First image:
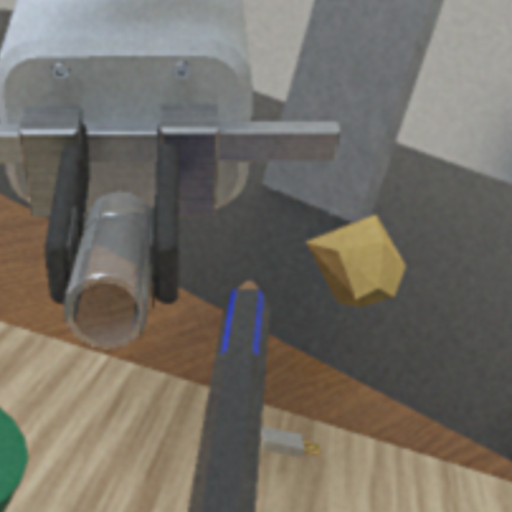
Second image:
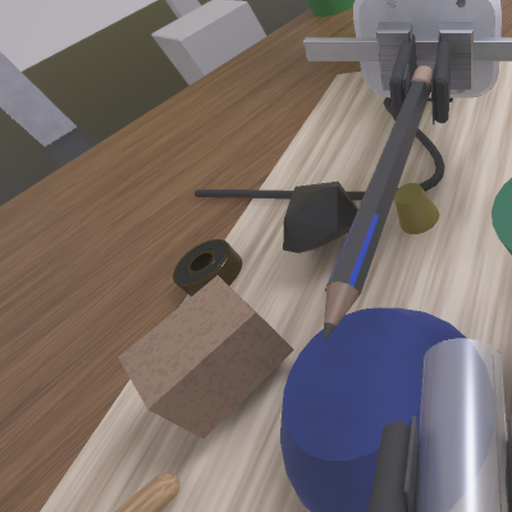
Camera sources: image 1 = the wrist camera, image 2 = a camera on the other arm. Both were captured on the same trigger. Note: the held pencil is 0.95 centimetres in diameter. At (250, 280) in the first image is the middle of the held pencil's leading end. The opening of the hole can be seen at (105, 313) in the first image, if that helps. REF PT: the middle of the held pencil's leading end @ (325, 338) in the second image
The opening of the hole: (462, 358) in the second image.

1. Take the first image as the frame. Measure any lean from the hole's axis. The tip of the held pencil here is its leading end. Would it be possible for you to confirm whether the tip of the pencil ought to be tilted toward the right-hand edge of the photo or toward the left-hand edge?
It ought to be tilted toward the left-hand edge.

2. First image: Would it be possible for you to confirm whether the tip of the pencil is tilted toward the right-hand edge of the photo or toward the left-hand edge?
It is tilted toward the right-hand edge.

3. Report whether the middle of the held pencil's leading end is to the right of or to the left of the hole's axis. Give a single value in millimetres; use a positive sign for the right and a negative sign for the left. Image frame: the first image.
31.9

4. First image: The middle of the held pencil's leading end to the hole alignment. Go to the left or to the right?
Left

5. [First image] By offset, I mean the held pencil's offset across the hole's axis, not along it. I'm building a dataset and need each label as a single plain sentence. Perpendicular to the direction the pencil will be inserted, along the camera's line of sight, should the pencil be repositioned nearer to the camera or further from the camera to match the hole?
It should be repositioned further from the camera.

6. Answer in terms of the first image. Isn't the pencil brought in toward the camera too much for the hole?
Yes

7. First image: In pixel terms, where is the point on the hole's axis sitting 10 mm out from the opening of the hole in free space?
(102, 334)

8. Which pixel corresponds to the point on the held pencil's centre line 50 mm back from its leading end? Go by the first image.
(235, 400)

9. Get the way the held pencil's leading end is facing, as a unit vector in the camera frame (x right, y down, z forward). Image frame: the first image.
[0.13, -0.43, 0.89]

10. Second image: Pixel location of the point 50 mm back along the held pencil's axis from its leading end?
(378, 198)

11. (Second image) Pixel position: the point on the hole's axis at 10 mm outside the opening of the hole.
(462, 324)

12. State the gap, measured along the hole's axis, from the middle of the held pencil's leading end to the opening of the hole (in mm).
0.7 mm

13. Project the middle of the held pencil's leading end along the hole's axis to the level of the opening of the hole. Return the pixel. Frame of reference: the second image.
(324, 340)

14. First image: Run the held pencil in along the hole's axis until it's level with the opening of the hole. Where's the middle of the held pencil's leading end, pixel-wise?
(249, 279)
